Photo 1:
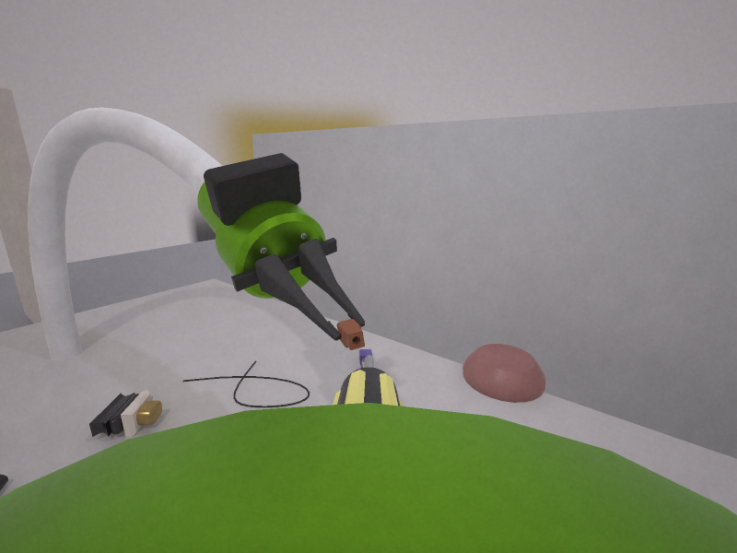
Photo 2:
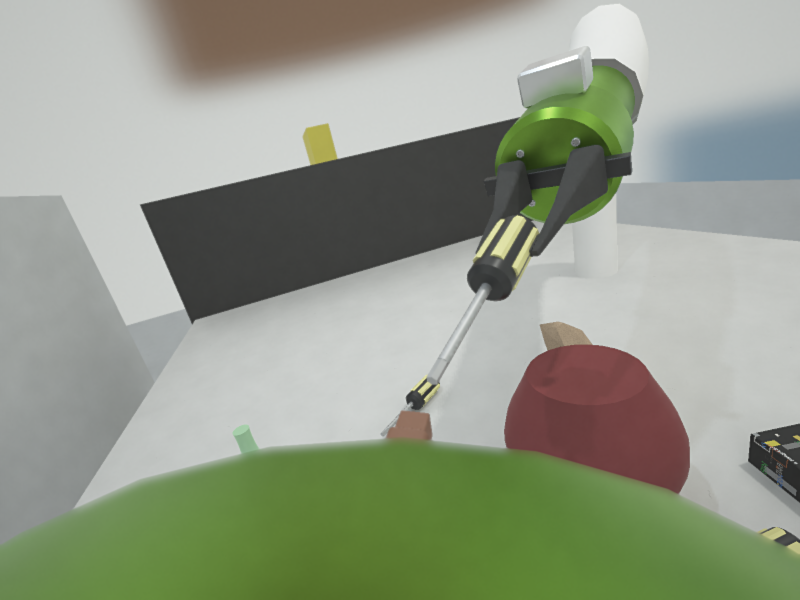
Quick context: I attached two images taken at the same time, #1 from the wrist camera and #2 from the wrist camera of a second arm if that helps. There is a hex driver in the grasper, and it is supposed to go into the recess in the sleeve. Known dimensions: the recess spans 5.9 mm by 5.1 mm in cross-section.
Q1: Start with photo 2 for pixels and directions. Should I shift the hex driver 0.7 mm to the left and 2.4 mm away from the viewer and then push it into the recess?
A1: No. That move goes the wrong way. Swing the hex driver's tail end 12° to the left and 17° away from the viewer, pivoting on its leading end. Roll it 4° clockwise, as seen from its tail end. Move the hex driver 0.7 mm to the left and 2.4 mm toward the viewer. Then slide it straight in.
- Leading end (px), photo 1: (369, 358)
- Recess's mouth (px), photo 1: (356, 340)
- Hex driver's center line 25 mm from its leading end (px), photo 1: (369, 370)
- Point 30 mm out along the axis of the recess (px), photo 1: (372, 358)
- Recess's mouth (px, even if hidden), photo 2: (416, 423)
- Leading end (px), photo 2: (431, 381)
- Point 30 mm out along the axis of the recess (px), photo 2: (434, 366)
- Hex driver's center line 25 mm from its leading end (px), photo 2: (457, 336)
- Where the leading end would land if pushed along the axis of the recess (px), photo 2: (417, 429)
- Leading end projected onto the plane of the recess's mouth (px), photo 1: (357, 344)
